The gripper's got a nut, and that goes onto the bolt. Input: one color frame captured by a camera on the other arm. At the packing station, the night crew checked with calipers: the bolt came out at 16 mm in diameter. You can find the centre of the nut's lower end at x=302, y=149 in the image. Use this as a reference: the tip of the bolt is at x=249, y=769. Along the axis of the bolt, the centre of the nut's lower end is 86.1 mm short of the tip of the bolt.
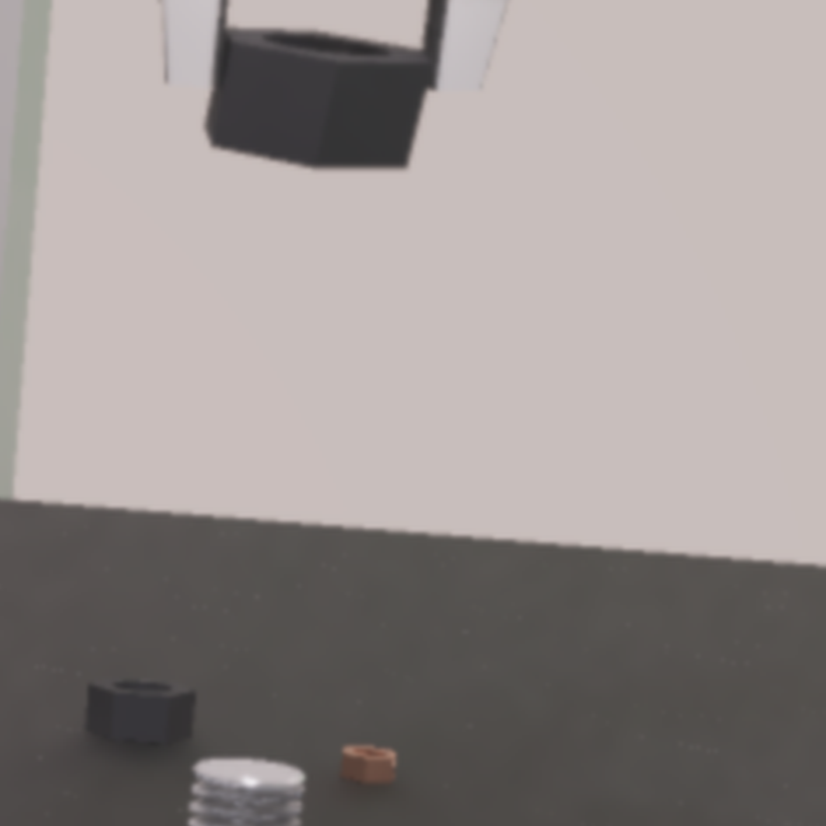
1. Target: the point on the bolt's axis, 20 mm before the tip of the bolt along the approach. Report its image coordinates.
x=264, y=632
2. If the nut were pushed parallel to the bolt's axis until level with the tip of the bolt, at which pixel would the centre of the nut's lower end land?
x=237, y=769
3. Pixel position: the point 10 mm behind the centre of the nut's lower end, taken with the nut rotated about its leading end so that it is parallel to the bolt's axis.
x=310, y=71
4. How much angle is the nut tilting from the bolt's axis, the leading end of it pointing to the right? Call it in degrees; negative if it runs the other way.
-7
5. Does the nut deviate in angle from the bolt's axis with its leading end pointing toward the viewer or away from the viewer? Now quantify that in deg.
12° away
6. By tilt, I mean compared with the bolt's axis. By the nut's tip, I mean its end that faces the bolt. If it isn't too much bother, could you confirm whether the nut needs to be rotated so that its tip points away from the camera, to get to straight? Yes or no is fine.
No
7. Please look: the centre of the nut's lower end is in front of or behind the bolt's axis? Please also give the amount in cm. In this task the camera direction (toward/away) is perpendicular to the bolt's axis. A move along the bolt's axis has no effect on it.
Hard to tell from this view: somewhere between 0.9 cm in front and 0.2 cm behind. A closer look or another angle would help.
